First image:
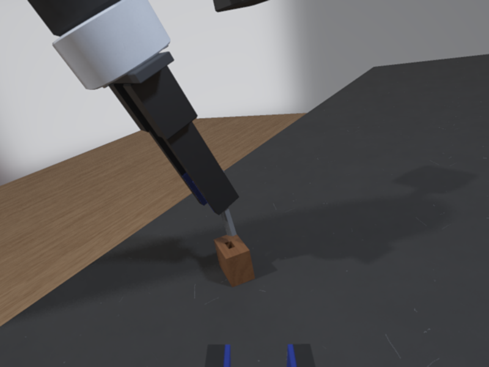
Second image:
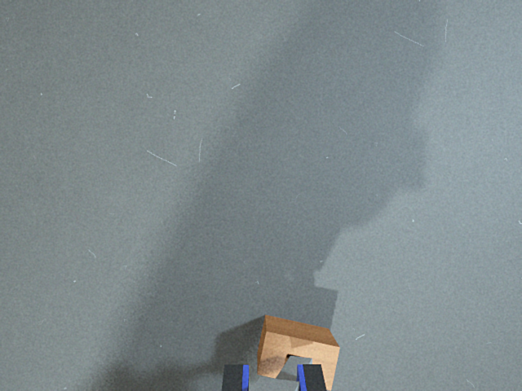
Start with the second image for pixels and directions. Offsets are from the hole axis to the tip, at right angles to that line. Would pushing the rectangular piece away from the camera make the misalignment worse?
No
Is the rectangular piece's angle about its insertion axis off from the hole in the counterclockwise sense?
Yes.
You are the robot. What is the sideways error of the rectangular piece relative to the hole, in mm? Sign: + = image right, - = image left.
+1.7 mm
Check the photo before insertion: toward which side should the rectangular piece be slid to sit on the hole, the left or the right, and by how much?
The left, 1.7 mm
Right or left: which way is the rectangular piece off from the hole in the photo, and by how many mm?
Right, 1.7 mm
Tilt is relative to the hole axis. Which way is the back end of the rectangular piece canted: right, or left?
It's canted left.
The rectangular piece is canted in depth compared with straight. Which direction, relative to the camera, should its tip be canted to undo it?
Toward the camera
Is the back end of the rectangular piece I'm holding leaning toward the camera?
Yes.
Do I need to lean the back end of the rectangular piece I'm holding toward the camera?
No.
